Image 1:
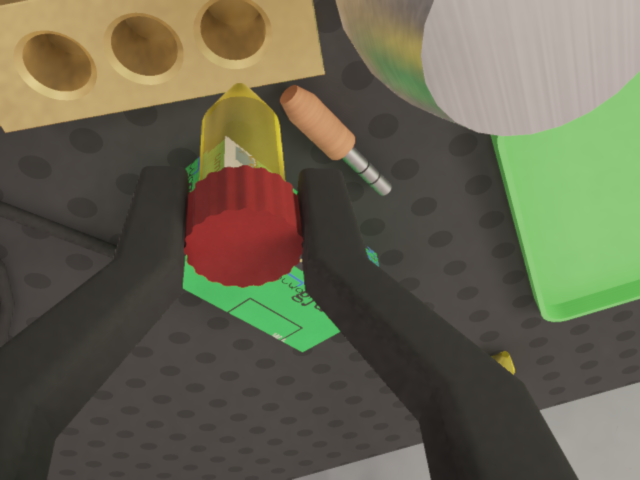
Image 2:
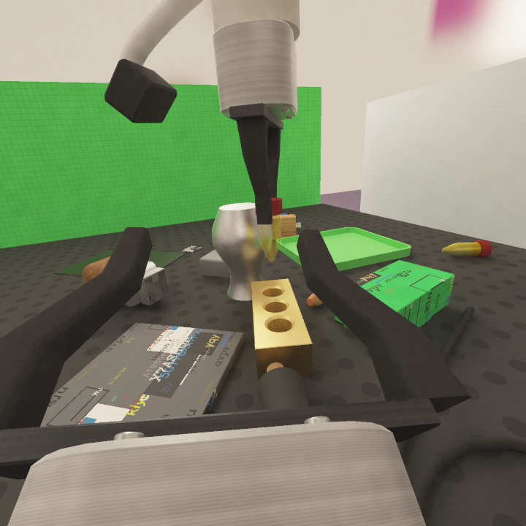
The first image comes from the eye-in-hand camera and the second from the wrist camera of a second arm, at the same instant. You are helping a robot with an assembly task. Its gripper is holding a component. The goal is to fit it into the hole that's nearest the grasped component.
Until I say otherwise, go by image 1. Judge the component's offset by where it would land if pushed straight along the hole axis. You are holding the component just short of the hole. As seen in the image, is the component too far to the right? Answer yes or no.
Yes
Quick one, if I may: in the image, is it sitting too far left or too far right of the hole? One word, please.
right
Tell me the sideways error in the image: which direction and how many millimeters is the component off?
Right, 1.9 mm
